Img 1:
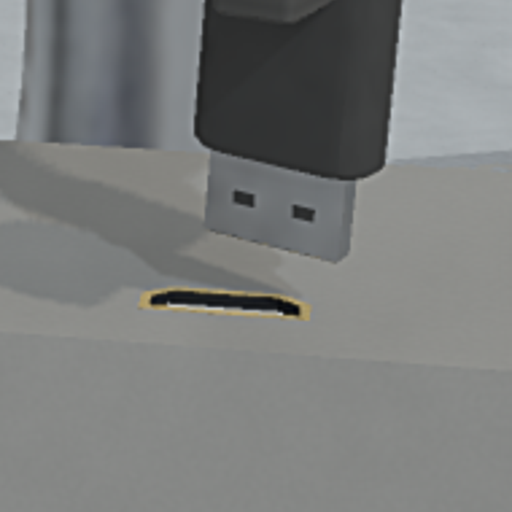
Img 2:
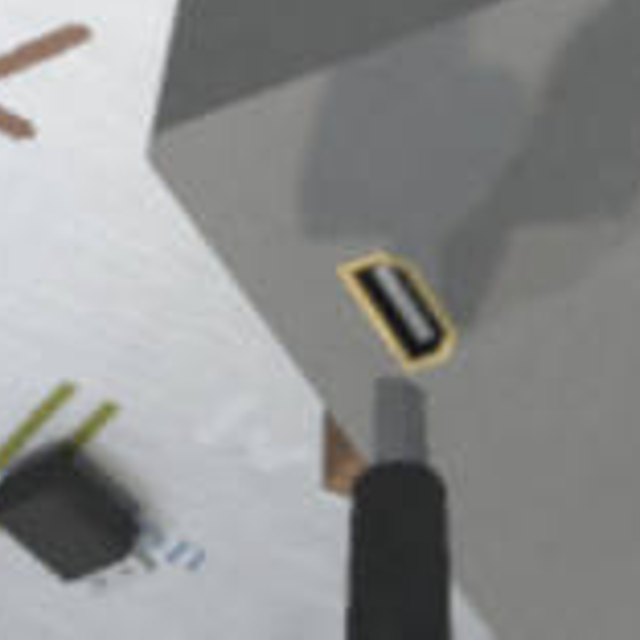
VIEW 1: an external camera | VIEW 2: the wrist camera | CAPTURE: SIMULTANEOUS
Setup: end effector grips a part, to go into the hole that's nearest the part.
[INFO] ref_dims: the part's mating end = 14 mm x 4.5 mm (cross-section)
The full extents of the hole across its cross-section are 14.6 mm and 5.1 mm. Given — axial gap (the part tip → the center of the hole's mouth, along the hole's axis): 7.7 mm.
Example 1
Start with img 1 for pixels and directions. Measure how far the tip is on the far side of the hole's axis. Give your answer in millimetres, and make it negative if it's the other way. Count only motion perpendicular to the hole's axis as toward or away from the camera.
-2.8
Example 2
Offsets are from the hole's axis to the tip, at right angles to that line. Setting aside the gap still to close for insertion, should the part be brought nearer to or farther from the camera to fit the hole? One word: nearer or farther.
farther
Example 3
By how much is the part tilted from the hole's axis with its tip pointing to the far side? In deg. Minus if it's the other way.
4
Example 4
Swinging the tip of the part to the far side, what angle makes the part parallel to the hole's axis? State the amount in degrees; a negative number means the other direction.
-4
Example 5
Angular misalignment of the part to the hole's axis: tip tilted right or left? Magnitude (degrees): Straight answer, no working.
left, 2°
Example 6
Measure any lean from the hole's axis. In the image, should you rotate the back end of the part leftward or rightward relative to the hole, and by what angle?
Leftward, 2°
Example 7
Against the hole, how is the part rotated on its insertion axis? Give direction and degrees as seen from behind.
Clockwise 22°
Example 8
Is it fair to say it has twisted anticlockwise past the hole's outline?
No
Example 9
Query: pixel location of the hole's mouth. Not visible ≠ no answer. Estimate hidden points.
(225, 302)
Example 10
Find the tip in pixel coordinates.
(279, 240)
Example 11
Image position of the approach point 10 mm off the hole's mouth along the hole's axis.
(229, 205)
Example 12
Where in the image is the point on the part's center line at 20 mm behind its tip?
(297, 45)
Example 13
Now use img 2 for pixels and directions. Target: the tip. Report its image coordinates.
(402, 420)
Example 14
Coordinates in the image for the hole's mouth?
(403, 309)
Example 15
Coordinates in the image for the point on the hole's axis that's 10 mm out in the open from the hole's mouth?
(407, 402)
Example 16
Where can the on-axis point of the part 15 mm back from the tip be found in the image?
(401, 591)
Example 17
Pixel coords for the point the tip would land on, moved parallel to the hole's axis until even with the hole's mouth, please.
(400, 349)
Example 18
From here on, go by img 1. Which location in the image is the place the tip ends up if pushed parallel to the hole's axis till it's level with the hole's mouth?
(275, 315)
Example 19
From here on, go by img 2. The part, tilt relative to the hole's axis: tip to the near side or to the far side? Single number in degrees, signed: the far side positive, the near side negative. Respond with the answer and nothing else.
-4
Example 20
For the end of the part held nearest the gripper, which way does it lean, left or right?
left
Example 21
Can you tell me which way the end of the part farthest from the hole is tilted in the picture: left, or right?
Left
